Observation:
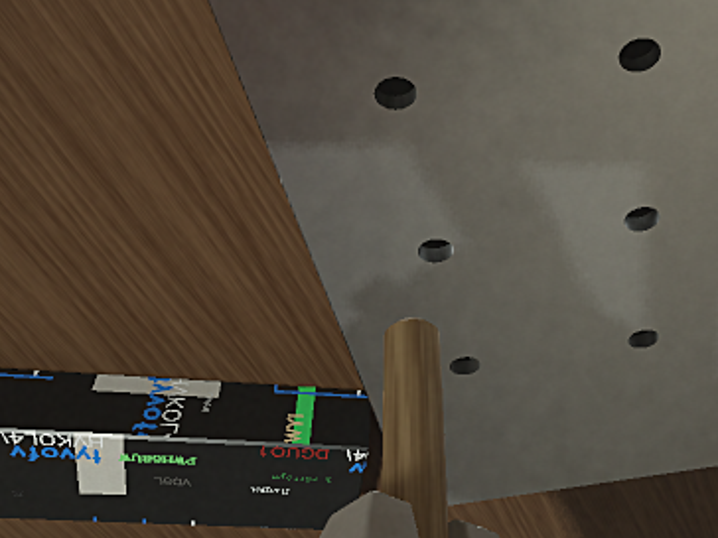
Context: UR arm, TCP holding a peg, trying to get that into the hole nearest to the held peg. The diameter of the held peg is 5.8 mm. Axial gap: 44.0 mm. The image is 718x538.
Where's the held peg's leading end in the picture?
(411, 329)

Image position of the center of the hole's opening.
(395, 93)

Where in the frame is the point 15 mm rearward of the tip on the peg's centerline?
(414, 465)

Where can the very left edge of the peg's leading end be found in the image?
(392, 329)

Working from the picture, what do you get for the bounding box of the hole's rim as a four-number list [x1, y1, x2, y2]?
[374, 77, 416, 109]

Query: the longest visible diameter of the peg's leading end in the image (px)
38 px

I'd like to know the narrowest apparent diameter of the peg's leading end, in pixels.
23 px

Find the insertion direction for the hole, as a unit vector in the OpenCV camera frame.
[-0.09, -0.65, 0.75]

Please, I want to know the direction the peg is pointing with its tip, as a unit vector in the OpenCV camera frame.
[-0.07, -0.66, 0.75]

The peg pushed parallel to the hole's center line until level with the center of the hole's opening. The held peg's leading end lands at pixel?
(403, 71)

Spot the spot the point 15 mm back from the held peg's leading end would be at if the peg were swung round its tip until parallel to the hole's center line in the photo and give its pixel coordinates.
(416, 465)

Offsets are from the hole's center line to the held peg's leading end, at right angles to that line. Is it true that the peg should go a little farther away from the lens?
Yes

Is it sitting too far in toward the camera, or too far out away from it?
Too far in toward the camera

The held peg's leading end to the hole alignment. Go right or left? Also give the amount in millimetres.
Left, 1 mm

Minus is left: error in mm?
1 mm

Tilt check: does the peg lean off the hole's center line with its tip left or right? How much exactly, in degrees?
Right, 1 degree

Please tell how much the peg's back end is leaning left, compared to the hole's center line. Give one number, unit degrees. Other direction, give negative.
1
